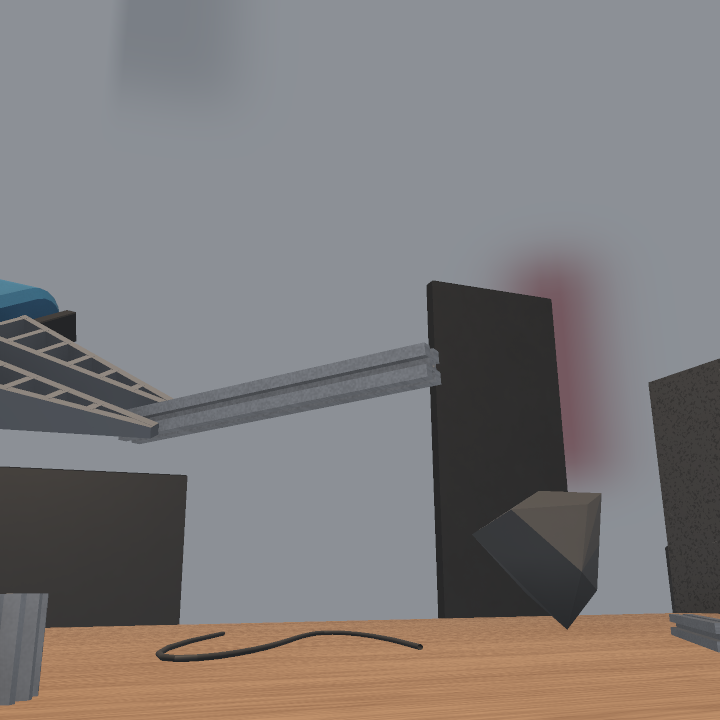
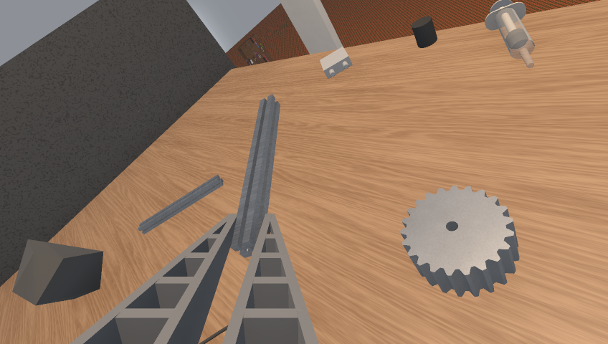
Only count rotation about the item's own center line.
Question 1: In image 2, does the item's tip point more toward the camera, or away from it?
Away

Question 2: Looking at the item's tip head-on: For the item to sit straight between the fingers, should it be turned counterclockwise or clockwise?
Counterclockwise
